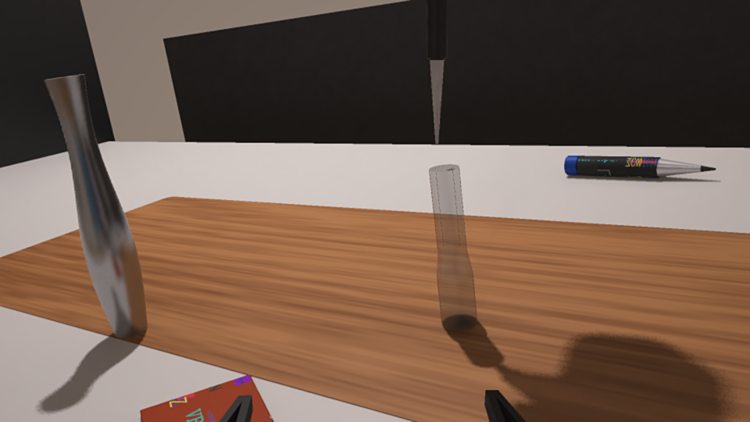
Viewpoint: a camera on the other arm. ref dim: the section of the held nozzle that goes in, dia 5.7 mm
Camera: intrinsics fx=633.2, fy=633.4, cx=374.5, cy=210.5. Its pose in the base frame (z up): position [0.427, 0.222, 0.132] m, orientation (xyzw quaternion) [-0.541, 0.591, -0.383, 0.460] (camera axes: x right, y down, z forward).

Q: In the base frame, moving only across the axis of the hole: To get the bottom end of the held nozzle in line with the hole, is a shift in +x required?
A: no
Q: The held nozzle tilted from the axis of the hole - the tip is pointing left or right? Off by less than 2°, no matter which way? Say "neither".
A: left
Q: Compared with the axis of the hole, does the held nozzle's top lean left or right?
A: right
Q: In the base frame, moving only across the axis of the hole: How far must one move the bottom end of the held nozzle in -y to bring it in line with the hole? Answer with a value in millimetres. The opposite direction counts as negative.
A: 1.5
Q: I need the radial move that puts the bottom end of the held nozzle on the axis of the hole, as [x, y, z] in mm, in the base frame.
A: [-6.3, -1.5, 0.0]
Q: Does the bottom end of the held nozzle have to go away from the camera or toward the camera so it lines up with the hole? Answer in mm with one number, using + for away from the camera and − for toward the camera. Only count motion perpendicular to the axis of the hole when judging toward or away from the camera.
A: -6.2
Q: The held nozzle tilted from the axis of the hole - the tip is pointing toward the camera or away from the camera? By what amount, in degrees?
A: toward, 3.1°
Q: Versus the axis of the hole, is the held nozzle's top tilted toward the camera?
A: no
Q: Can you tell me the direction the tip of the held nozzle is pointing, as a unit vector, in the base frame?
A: [-0.05, 0.11, -0.99]
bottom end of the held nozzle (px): (436, 143)
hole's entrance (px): (444, 168)
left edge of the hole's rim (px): (435, 169)
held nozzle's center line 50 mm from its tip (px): (437, 19)
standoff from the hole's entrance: 9.3 mm
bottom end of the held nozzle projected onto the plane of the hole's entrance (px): (439, 165)
